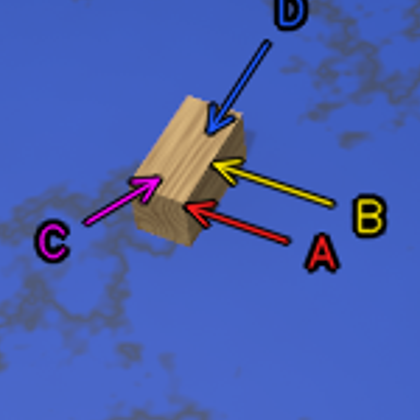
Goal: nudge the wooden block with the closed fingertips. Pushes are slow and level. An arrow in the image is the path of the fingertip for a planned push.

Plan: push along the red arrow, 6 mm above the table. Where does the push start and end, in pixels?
From [286, 241] to [188, 207]

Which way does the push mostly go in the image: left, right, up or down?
left

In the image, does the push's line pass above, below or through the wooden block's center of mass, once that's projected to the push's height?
Below it

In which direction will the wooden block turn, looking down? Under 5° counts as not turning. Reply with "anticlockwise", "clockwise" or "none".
clockwise
